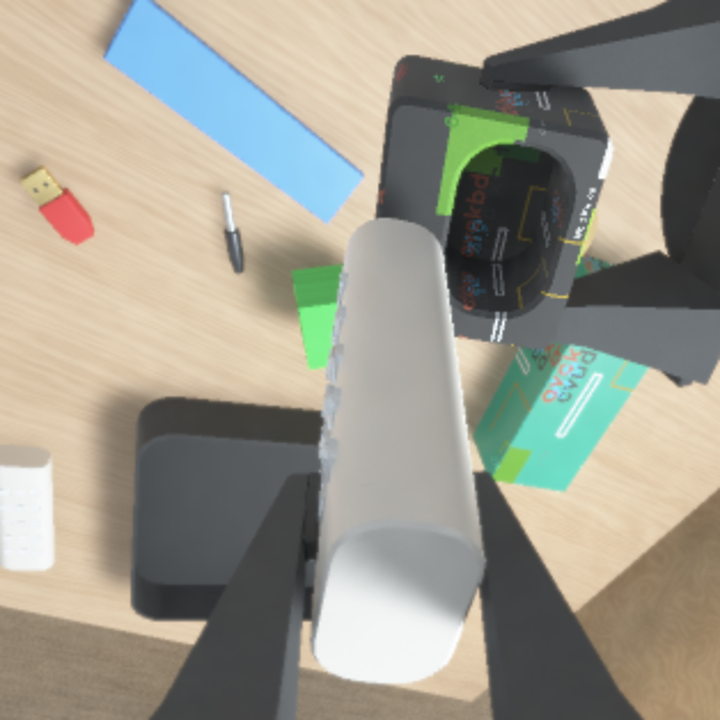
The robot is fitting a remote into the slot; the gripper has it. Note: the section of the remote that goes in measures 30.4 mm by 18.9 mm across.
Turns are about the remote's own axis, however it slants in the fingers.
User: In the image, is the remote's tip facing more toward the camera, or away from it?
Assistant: Away
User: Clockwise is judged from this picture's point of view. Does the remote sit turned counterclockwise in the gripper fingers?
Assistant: No
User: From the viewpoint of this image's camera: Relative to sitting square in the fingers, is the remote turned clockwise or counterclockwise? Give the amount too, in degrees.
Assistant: Clockwise, 12 degrees
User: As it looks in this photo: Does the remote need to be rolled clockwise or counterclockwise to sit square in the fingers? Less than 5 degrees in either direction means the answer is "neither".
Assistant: Counterclockwise
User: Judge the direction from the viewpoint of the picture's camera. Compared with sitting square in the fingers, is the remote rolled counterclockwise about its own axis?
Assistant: No
